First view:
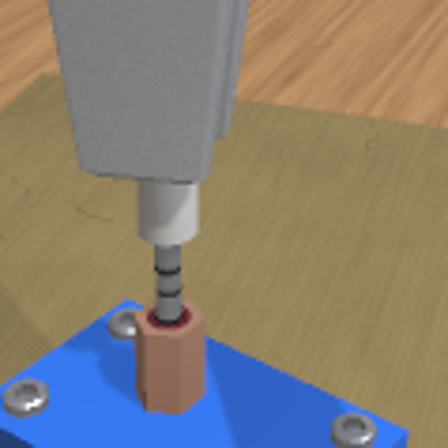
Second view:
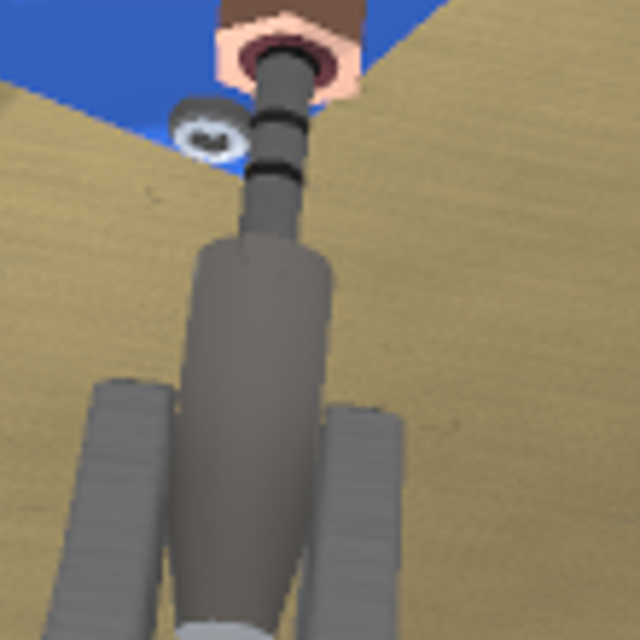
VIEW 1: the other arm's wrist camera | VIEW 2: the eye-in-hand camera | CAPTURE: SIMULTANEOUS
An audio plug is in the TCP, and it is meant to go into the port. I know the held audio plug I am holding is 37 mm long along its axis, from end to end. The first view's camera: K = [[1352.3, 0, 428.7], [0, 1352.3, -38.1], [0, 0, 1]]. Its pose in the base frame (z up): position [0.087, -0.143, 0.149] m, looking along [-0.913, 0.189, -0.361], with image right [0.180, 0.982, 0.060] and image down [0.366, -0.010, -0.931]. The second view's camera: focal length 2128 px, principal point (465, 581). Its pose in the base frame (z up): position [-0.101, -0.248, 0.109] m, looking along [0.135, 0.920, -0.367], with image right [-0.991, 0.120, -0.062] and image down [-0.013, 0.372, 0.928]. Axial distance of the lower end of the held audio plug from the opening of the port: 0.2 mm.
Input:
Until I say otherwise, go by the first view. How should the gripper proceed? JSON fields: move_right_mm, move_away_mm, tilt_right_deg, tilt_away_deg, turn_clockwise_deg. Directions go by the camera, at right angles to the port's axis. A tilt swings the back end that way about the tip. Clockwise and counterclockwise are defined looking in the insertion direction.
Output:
{"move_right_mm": 0.0, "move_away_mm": 0.1, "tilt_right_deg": 0, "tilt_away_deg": 0, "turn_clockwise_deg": 0}
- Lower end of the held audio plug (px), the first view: (168, 316)
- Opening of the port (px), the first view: (169, 316)
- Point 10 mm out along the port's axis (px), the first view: (168, 255)
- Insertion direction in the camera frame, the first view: [-0.06, 0.93, 0.36]
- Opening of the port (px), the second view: (288, 63)
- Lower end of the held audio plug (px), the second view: (286, 65)
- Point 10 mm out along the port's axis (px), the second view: (272, 208)
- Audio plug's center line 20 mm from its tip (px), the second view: (254, 363)
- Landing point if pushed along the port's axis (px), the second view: (286, 63)
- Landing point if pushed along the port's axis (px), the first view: (168, 317)
